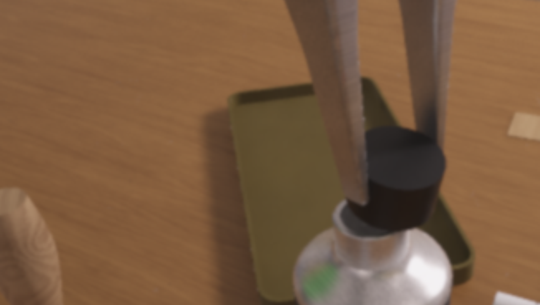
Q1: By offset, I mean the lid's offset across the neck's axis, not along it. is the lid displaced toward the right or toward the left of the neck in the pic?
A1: toward the right

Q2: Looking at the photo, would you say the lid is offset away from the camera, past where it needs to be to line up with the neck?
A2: Yes

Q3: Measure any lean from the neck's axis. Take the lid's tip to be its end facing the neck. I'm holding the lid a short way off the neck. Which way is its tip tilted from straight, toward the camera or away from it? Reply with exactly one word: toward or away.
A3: away

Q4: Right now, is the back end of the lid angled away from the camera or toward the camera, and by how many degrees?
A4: Toward the camera, 8.1 degrees

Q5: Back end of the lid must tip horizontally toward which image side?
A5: Left

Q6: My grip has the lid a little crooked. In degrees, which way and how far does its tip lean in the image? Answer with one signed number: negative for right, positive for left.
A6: 8.8°

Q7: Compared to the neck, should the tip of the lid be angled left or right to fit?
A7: Right.
